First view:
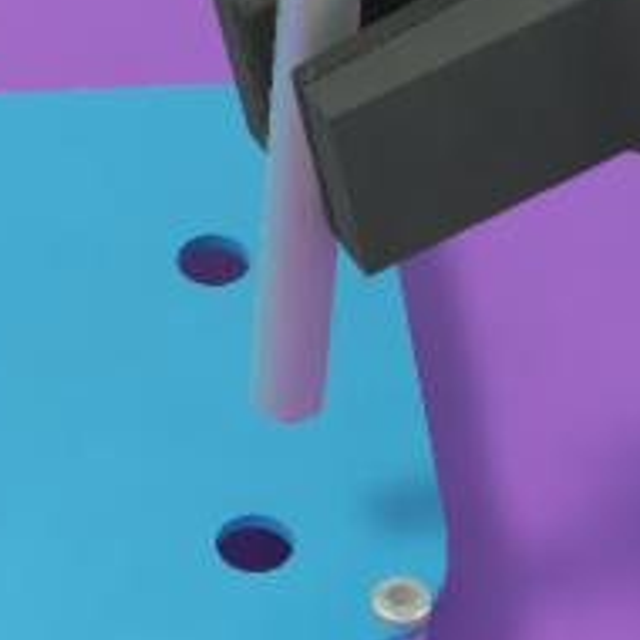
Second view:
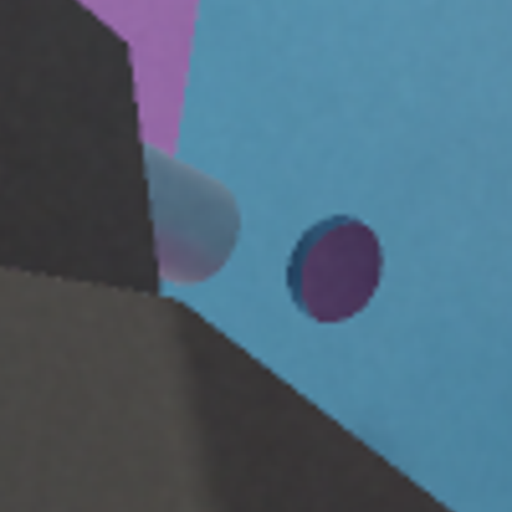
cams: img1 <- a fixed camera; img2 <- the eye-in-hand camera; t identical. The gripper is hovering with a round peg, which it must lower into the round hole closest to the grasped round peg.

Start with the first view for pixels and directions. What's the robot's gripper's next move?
Tilt the round peg's rear end 3 degrees toward the camera, pivoting on its tip. Move the round peg 2.3 mm left and 1.6 mm toward the camera. Then push it straight in.
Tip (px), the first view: [287, 397]
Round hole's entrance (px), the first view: [255, 543]
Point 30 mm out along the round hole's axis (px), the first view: [264, 313]
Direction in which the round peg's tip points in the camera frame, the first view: [-0.11, 0.71, 0.70]
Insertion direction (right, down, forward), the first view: [-0.09, 0.67, 0.74]
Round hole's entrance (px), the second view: [334, 268]
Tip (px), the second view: [191, 229]
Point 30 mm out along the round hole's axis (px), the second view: [57, 125]
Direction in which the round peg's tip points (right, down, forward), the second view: [0.60, 0.37, 0.71]
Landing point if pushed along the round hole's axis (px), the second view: [346, 307]
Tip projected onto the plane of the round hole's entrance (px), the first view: [280, 531]
